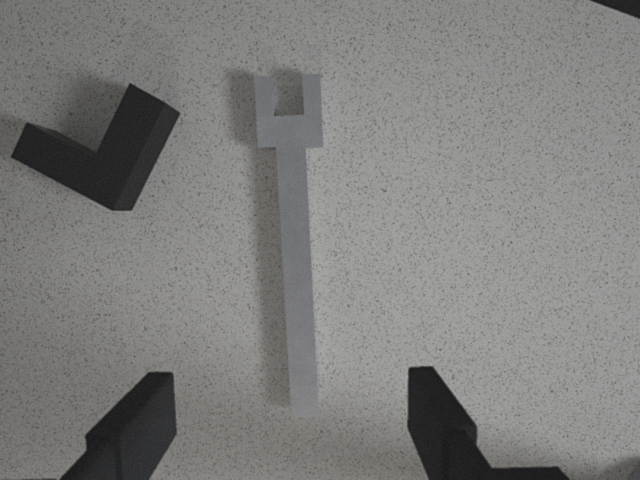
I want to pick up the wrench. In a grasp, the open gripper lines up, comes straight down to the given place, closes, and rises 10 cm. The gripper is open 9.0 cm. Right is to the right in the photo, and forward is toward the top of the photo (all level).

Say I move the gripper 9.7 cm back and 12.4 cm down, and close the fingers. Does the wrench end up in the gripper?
No.

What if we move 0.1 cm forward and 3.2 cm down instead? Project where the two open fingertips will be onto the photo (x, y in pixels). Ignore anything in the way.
(202, 364) and (389, 360)

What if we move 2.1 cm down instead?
(194, 377) and (394, 373)
